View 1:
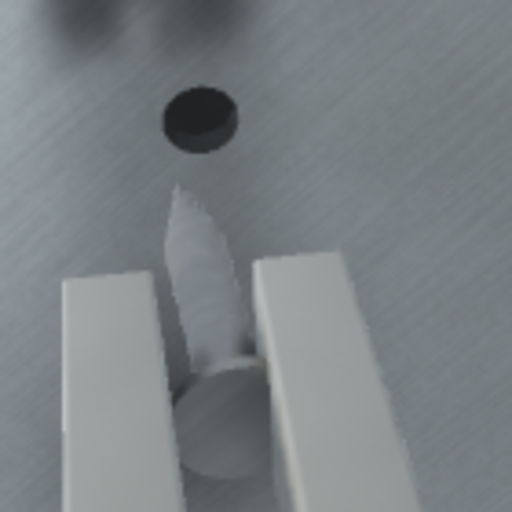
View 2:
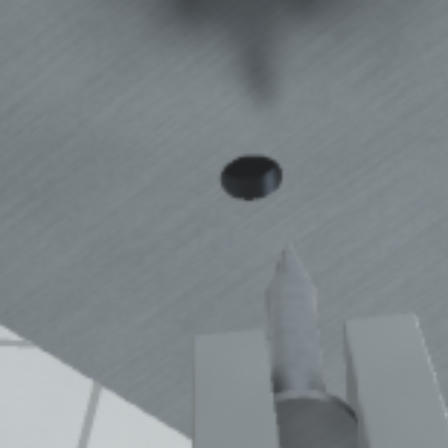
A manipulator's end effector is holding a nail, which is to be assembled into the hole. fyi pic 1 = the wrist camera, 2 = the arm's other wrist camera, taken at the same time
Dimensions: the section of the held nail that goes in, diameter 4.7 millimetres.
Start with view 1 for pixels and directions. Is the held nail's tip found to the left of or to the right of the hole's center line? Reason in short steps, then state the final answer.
Tip at (179, 187), hole at (200, 120)
Gap along the axis ≈ 9.7 mm
Pushed straight in, it lands at (168, 123)
Its miss has a component of 32.4 px to the left
Scale that way ≈ 12.33 px/mm
Offset = 32.4 / 12.33 = 2.6 mm
Final answer: Left
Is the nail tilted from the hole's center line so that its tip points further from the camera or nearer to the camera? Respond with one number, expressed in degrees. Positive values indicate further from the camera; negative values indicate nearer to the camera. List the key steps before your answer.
Tip at (179, 187)
20 mm back along its center line: (225, 363)
If it were straight, that would be at (206, 339)
The difference has a component of 28.2 px further from the camera
At about 11.63 px/mm, that's 28.2 / 11.63 = 2.4 mm
Its rear end leans asin(2.4 / 20) = 7° that way, so its tip points nearer to the camera
Final answer: -7
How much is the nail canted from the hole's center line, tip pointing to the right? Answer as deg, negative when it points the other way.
-3
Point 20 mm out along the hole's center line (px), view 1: (228, 258)
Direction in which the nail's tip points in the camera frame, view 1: [-0.17, -0.52, 0.84]
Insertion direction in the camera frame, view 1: [-0.10, -0.42, 0.90]
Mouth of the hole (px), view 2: (251, 177)
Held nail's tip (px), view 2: (288, 245)
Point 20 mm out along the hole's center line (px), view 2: (271, 328)
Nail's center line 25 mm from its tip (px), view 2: (300, 432)
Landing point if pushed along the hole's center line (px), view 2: (277, 175)
